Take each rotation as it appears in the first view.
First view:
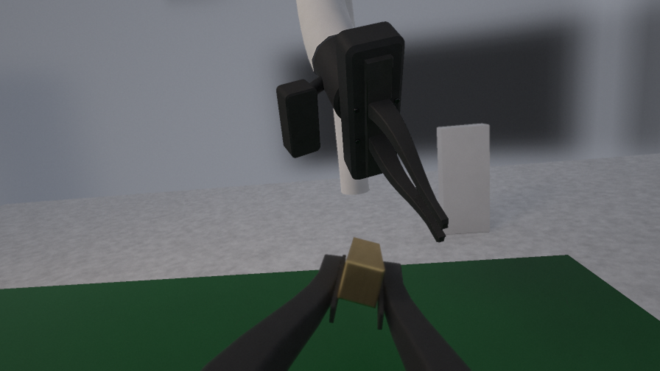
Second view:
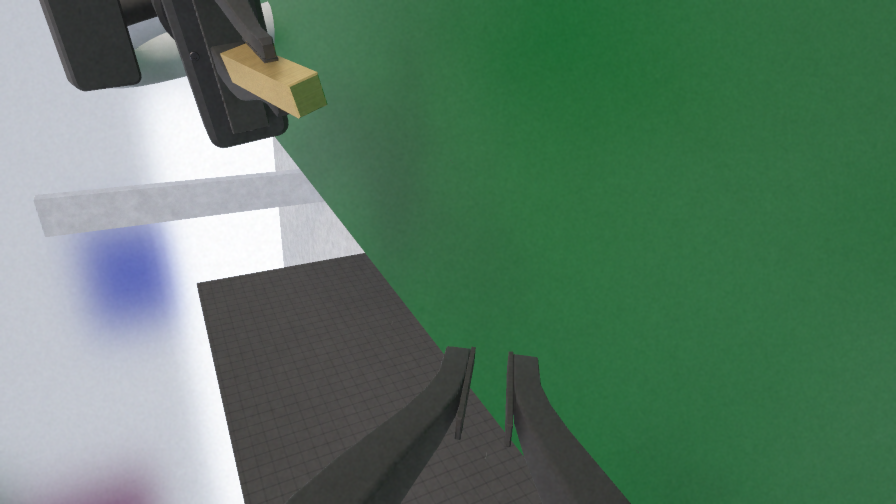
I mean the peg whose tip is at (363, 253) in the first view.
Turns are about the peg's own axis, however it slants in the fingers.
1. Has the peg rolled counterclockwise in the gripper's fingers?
no

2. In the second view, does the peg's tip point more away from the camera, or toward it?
toward

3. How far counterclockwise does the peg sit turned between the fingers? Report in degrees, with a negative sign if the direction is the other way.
-8
